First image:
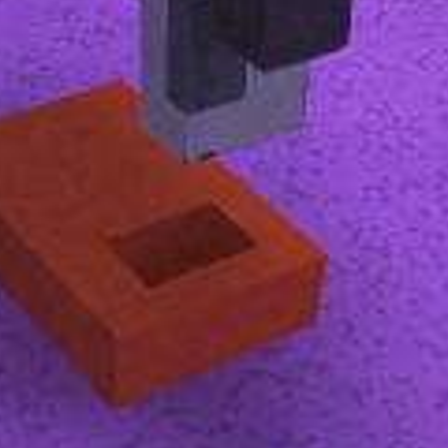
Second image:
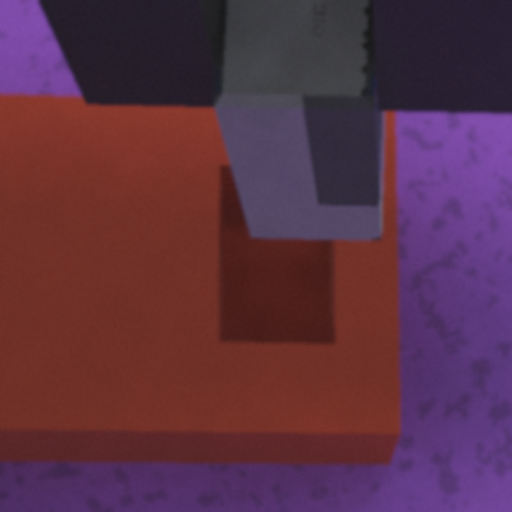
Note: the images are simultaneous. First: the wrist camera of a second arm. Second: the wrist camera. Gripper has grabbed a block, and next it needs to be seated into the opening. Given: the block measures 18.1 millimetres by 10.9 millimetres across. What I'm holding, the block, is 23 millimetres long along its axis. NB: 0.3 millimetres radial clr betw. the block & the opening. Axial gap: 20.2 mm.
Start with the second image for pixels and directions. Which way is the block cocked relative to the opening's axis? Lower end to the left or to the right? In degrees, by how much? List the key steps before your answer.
Lower end at (320, 143)
20 mm back along its center line: (302, 8)
If it were straight, that would be at (331, 9)
The difference has a component of 28.9 px to the left
At about 14.12 px/mm, that's 28.9 / 14.12 = 2.0 mm
Its top leans asin(2.0 / 20) = 6° that way, so its lower end points to the right
So: 6 degrees right
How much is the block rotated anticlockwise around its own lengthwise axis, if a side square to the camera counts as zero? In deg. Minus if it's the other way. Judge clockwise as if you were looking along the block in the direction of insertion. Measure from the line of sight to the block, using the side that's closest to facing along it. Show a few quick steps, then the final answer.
Across its lower end, its midline runs from (264, 141) to (377, 144)
Square to the camera, that would run from (264, 150) to (376, 135)
So it's rolled about 9° clockwise
So: -9
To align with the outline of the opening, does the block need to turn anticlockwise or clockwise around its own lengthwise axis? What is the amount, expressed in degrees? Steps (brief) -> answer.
Across its lower end, its midline runs from (264, 141) to (377, 144)
Matched to the opening, that would run from (264, 144) to (377, 142)
So it's rolled about 2° clockwise
So: 2 degrees anticlockwise
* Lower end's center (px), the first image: (221, 130)
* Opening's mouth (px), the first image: (181, 243)
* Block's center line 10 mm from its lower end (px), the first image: (224, 59)
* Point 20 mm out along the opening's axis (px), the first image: (193, 121)
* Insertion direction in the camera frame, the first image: [-0.06, 0.75, 0.66]
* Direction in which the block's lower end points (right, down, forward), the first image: [-0.01, 0.81, 0.59]
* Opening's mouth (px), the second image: (277, 253)
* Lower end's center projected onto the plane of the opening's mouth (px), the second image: (313, 238)
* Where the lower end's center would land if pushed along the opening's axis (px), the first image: (206, 253)
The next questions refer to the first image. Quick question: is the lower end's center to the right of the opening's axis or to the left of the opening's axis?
Right
